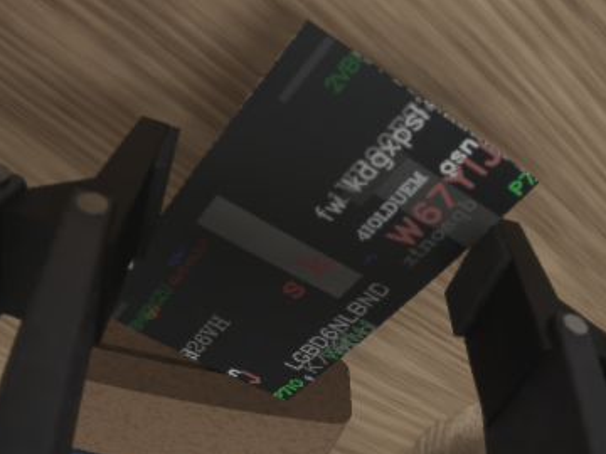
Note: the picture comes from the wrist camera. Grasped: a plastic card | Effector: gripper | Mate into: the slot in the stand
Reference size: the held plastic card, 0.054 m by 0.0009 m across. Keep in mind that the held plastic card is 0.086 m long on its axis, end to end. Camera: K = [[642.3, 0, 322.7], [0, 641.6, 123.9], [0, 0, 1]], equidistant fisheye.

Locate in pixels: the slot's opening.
(194, 365)
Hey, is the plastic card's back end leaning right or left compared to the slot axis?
Right
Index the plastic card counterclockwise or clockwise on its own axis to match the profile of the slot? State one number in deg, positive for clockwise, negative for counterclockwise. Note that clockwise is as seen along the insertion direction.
-3
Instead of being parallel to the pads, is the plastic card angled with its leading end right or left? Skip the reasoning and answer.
Left
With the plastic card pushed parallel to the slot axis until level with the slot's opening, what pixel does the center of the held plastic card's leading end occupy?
(188, 386)
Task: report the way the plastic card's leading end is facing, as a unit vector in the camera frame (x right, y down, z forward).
[-0.59, 0.69, 0.42]
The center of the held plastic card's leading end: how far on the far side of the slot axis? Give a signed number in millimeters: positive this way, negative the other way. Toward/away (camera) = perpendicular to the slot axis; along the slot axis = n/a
-7.3
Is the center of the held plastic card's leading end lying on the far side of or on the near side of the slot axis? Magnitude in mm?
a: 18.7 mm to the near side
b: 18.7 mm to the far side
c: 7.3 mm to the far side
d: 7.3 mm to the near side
d
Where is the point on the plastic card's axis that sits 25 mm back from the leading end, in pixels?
(247, 304)
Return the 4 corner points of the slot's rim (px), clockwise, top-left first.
(93, 340), (295, 379), (295, 385), (91, 346)
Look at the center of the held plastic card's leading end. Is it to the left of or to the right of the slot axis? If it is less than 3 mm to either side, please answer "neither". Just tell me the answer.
neither
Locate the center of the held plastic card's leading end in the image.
(194, 358)
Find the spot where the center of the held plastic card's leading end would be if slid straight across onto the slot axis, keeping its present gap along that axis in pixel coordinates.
(200, 336)
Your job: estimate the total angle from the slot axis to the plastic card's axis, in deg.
20
